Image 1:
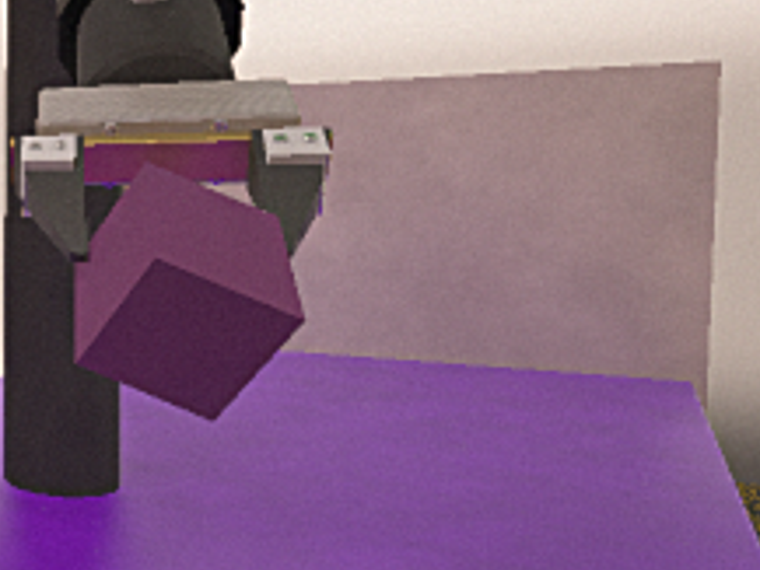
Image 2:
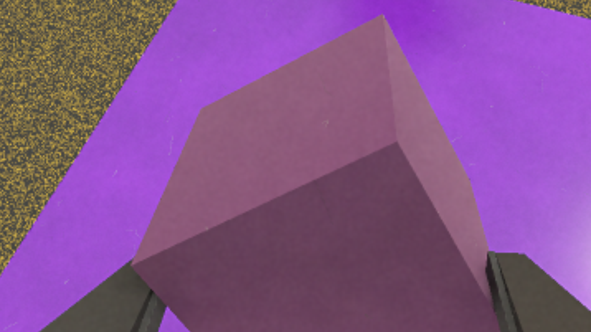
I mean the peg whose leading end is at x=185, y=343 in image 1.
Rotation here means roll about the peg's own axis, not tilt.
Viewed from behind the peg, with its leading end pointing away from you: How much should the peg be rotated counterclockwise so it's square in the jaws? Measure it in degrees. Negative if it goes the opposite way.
-28
